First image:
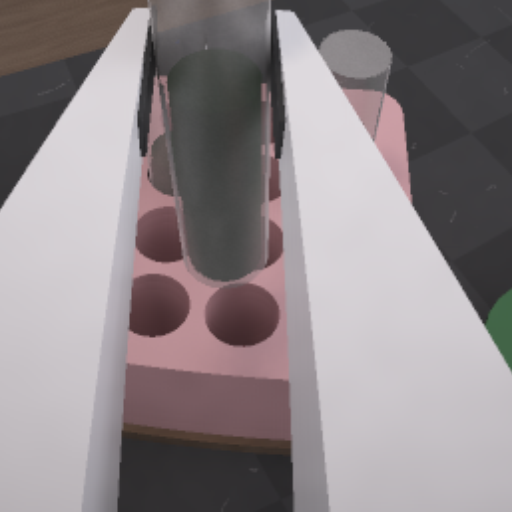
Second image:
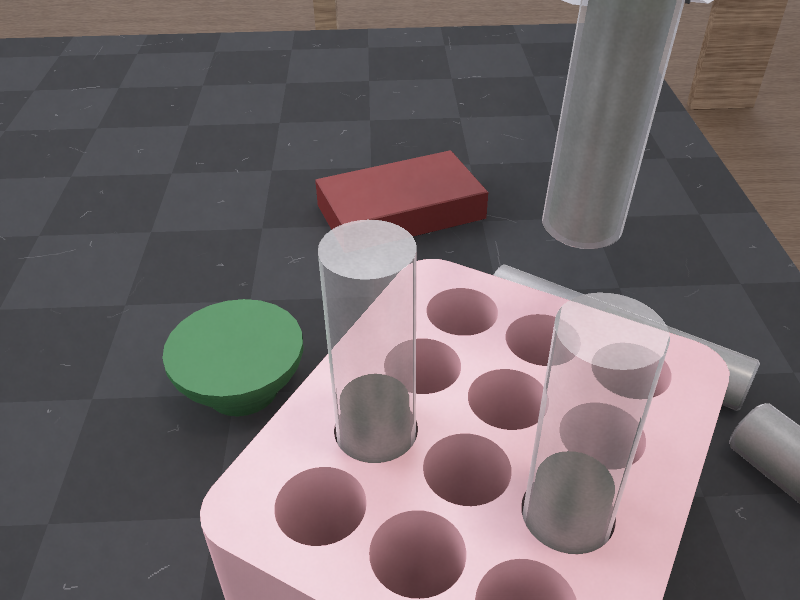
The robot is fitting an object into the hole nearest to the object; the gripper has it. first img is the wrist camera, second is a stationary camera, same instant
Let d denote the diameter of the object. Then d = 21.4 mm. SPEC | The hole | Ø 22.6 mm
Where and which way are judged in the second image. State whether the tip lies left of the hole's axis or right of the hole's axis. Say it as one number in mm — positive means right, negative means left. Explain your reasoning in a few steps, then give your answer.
Tip at [581, 226], hole at [542, 339]
Gap along the axis ≈ 40.4 mm
Pushed straight in, it lands at [562, 335]
Its miss has a component of 18.1 px right
Scale that way ≈ 3.37 px/mm
Offset = 18.1 / 3.37 = 5.4 mm
=> +5.4
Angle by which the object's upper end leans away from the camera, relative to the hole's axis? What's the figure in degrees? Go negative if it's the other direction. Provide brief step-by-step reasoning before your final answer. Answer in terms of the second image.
If it were straight, the object would be seen about 56° from end-on
It's seen about 55° from end-on
Its upper end leans 56 - 55 = 1° toward the camera, so its tip points away from the camera
=> -1
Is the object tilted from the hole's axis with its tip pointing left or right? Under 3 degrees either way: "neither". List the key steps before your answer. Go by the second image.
Tip at [581, 226]
50 mm back along its center line: [621, 47]
If it were straight, that would be at [614, 45]
The difference has a component of 7.5 px right
At about 4.57 px/mm, that's 7.5 / 4.57 = 1.6 mm
Its upper end leans asin(1.6 / 50) = 2° that way, so its tip points left
=> neither
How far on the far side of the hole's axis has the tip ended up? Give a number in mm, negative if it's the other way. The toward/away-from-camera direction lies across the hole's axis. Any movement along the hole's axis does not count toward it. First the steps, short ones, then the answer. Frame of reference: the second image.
The second image: tip at [581, 226], hole at [542, 339]
The first image: tip at [225, 255], hole at [242, 313]
Let g be the gap along the axis, d the offset away from the second image's camera, and s the offset to the right in the second image
s ≈ 5.4 mm
In the second image it looks 31.5 mm out along the axis: 0.73 g + 0.68 d - 0.01 s = 31.5
In the first image it looks 15.1 mm out along the axis: 0.46 g - 0.87 d - 0.16 s = 15.1
Solving: g = 40.4 mm, d = 3.0 mm
=> +3.0
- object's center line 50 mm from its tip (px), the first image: [216, 120]
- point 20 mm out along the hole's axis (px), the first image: [243, 281]
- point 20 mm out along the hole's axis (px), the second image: [550, 288]
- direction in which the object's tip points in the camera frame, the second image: [-0.02, 0.74, 0.67]
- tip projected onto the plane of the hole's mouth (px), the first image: [225, 324]
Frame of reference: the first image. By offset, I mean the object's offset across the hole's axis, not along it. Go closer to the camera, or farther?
Farther.
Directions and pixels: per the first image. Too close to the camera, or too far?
Too close.
